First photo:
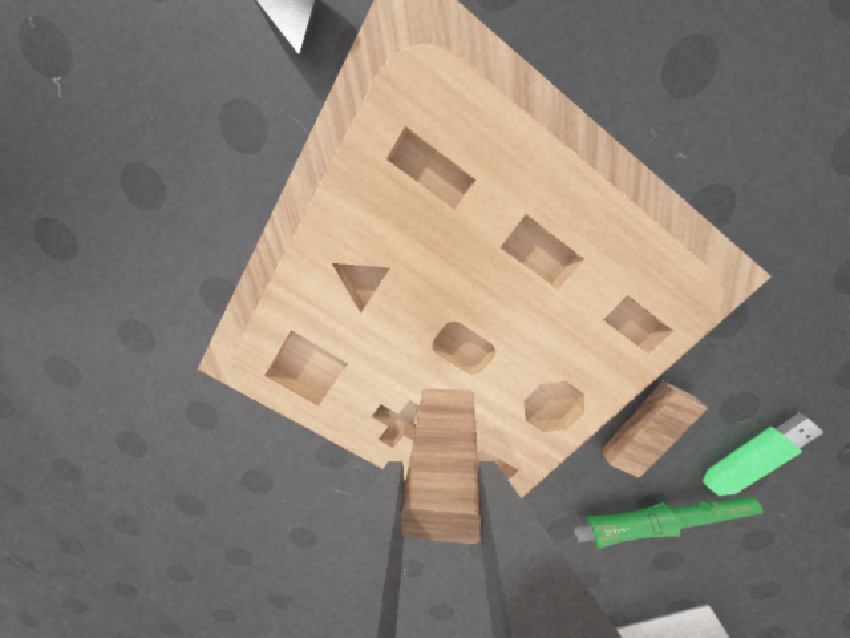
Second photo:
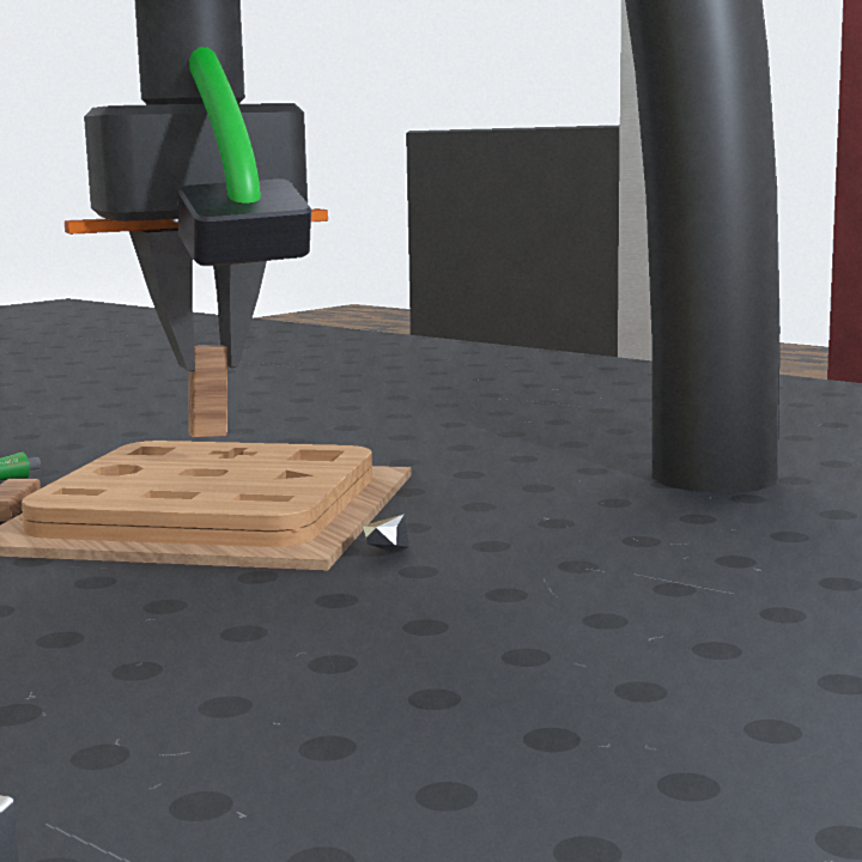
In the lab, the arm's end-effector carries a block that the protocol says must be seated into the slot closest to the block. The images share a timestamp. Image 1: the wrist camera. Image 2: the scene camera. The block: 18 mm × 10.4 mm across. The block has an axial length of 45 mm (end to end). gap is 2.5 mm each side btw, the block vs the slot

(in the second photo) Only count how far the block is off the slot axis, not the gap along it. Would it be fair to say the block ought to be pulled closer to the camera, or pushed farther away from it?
pulled
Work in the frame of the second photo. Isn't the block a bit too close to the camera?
No
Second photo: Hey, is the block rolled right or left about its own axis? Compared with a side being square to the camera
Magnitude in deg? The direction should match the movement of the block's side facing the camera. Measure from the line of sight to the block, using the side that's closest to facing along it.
right, 16°
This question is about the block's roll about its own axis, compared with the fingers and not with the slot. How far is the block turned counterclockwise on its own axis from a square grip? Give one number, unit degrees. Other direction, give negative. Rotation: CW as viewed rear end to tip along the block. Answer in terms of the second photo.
0
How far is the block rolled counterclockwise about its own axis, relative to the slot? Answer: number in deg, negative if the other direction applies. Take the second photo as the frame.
36
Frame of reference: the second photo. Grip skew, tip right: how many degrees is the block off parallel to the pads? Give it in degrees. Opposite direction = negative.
-4
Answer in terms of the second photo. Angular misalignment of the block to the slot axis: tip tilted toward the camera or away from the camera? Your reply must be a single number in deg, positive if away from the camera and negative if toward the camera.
-3
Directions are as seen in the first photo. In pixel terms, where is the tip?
(448, 401)
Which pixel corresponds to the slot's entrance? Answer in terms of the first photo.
(463, 348)
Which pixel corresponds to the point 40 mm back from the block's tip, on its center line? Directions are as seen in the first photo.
(441, 507)
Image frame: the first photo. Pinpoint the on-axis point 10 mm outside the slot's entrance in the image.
(465, 361)
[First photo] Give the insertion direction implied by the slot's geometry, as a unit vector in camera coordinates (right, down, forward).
[0.04, -0.37, 0.93]
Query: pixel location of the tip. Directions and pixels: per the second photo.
(207, 434)
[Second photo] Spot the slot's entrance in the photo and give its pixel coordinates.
(203, 472)
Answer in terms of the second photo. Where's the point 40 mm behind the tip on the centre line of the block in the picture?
(208, 355)
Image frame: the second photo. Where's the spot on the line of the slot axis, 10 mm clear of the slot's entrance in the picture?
(202, 452)
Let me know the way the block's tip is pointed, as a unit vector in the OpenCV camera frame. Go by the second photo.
[-0.03, 0.99, 0.15]
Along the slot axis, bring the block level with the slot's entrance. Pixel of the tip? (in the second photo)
(209, 466)
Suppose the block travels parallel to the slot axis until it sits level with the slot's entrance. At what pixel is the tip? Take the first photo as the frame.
(446, 377)
